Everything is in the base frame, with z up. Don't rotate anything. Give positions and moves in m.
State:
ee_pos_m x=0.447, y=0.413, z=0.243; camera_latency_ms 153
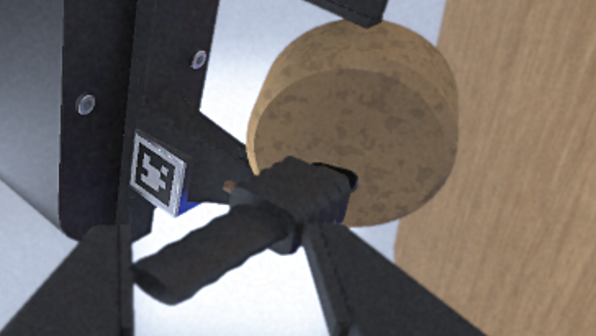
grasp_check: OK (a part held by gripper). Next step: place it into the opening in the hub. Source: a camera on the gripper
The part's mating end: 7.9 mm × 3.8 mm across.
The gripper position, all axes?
x=0.447, y=0.413, z=0.243
